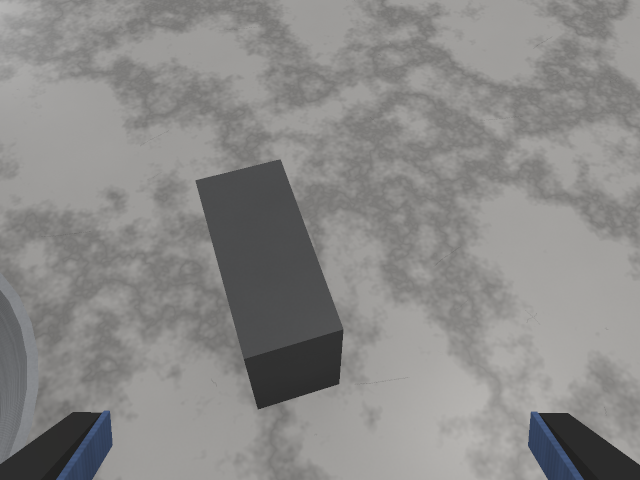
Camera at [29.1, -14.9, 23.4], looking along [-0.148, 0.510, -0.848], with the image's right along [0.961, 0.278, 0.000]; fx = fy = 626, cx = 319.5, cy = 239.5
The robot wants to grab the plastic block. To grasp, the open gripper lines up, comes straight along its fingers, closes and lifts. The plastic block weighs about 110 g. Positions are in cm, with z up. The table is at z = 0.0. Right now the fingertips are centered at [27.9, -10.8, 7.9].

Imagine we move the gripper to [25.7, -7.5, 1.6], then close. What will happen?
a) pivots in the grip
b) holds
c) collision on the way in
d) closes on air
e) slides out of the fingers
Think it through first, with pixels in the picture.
Open fingertips: [145, 369] and [428, 370]
Their height above the table: 1.6 cm
Way in: clear.
The fingers overlap it by 1.7 cm from their tips.
Width at the pads: 3.3 cm
Once gripped, the pads press on it about 10° from head-on.
Weight: about 110 g
Center of mass: [269, 284]
The pads can hold that.
Answer: b

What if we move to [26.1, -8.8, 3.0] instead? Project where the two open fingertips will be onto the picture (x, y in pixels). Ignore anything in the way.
[130, 395] and [439, 395]
